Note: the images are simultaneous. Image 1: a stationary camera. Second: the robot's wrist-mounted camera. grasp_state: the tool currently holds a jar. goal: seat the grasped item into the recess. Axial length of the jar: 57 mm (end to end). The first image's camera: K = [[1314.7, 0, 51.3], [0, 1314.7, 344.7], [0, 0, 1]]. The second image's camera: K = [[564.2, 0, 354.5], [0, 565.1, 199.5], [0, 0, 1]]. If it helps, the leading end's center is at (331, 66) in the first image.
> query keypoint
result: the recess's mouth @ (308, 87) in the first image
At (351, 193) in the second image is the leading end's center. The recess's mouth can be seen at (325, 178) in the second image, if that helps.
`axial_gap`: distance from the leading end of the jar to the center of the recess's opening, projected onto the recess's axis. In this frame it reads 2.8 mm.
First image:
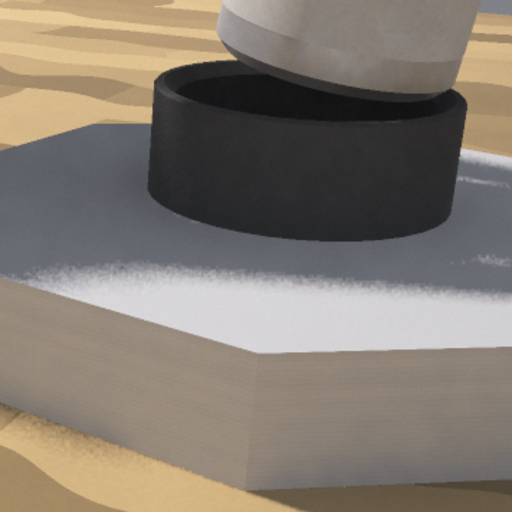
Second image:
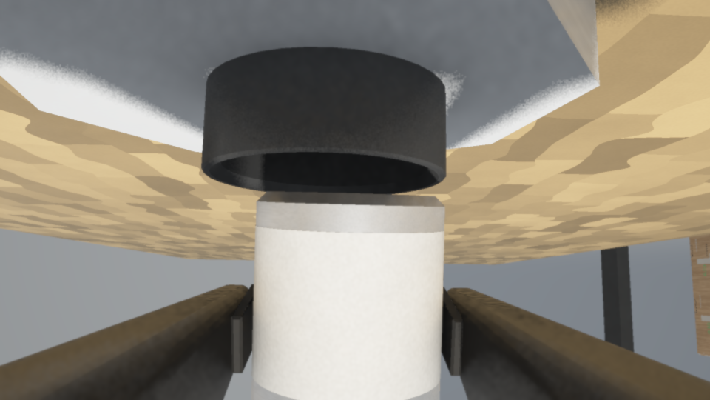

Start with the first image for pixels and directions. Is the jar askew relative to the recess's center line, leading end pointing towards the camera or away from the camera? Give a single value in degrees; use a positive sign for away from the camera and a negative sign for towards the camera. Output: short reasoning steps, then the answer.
Leading end at (331, 66)
10 mm back along its center line: (347, 3)
If it were straight, that would be at (338, 1)
The difference has a component of 0.4 px towards the camera
At about 0.89 px/mm, that's 0.4 / 0.89 = 0.4 mm
Its rear end leans asin(0.4 / 10) = 2° that way, so its leading end points away from the camera
Answer: 2
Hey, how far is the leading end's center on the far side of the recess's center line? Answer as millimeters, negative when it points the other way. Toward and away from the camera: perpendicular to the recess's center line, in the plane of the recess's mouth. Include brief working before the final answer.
The first image: leading end at (331, 66), recess at (308, 87)
The second image: leading end at (351, 193), recess at (325, 178)
Let g be the gap along the axis, d the offset away from the first image's camera, and s the offset to the right in the first image
s ≈ 3.2 mm
In the first image it looks 3.6 mm out along the axis: 0.98 g + 0.19 d = 3.6
In the second image it looks 5.4 mm across the axis (right is positive): 0.96 d + 0.28 s = 5.4
Solving: g = 2.8 mm, d = 4.7 mm
Answer: 4.7
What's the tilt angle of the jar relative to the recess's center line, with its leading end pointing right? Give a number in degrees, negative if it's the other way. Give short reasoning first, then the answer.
Leading end at (331, 66)
10 mm back along its center line: (347, 3)
If it were straight, that would be at (338, 1)
The difference has a component of 9.6 px right
At about 6.54 px/mm, that's 9.6 / 6.54 = 1.5 mm
Its rear end leans asin(1.5 / 10) = 9° that way, so its leading end points left
Answer: -9
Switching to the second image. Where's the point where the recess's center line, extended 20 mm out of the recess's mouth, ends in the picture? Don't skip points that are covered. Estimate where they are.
(322, 278)
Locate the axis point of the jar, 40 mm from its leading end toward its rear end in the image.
(345, 389)
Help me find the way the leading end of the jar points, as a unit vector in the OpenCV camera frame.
[0.03, -1.00, 0.00]
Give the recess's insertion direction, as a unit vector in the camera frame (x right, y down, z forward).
[0.02, -0.99, 0.15]
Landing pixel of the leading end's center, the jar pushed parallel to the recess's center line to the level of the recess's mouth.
(351, 180)
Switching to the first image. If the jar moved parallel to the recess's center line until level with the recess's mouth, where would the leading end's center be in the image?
(329, 83)
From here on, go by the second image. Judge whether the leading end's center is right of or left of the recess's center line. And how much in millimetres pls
Right, 5.3 mm
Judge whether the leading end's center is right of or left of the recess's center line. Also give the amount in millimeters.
Right, 5.3 mm
